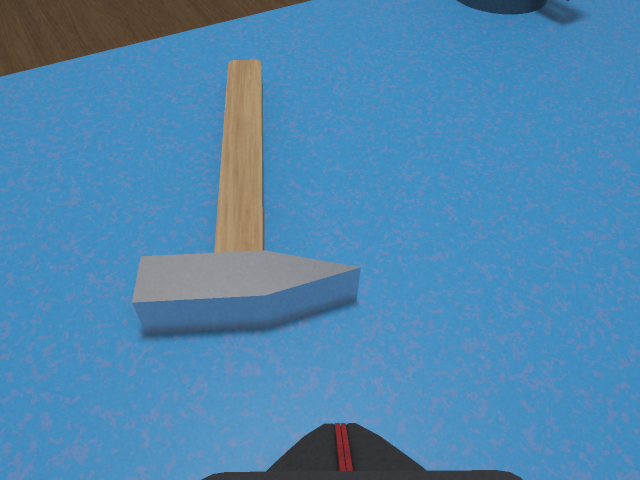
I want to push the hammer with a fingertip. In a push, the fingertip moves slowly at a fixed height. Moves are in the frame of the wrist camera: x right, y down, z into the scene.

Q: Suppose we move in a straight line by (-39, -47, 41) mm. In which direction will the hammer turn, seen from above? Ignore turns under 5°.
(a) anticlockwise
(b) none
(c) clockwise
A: b

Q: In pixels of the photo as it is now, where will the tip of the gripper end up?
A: (234, 278)

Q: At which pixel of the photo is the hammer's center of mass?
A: (233, 272)

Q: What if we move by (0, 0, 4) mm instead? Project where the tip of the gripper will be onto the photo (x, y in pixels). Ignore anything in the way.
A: (339, 438)

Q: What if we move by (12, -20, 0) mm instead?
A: (378, 376)
